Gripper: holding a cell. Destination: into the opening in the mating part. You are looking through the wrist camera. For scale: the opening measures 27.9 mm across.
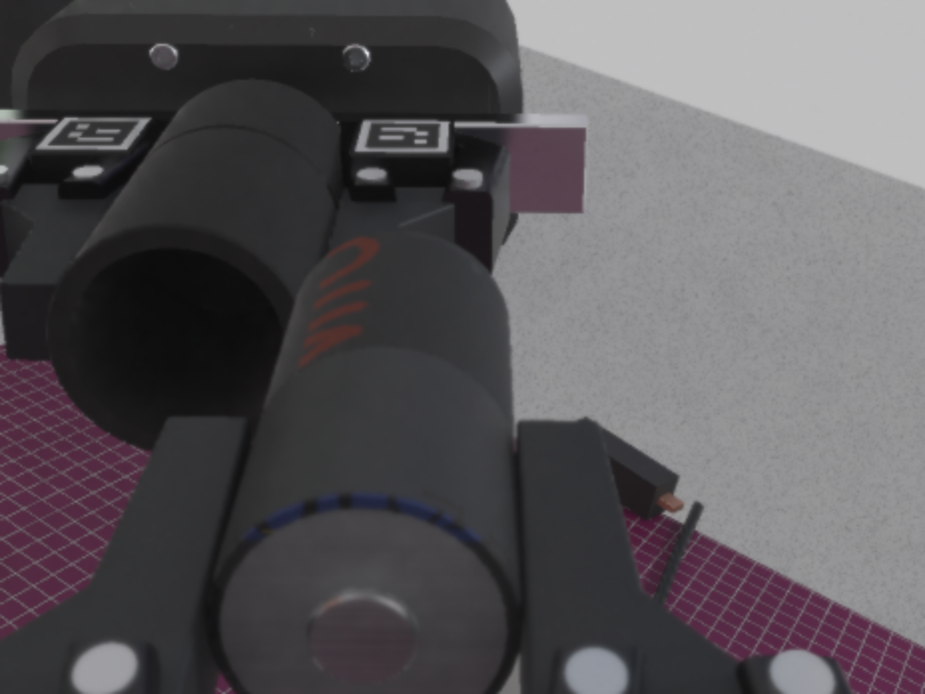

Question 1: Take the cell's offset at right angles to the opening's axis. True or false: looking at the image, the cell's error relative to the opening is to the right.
True
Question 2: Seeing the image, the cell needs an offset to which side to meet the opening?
The left
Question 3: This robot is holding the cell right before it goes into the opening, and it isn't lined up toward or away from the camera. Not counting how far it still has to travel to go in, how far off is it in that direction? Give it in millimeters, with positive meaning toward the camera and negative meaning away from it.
+17.0 mm
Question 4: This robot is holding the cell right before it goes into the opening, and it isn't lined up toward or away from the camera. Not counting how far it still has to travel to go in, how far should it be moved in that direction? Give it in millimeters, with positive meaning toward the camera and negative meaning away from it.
-17.0 mm
